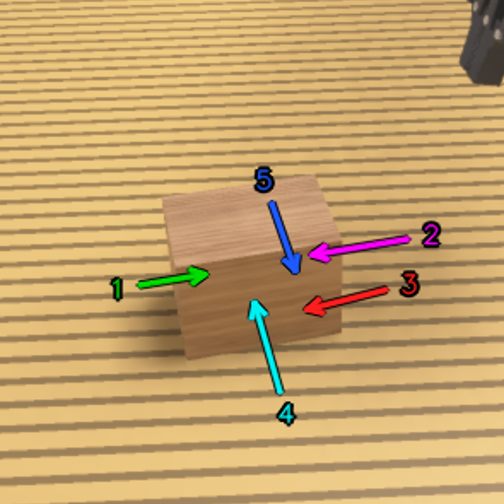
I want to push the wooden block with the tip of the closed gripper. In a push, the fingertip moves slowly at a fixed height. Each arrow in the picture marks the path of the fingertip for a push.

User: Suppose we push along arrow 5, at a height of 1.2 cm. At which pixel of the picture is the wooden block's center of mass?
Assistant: [252, 265]

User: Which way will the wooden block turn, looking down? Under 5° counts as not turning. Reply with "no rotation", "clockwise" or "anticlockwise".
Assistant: clockwise
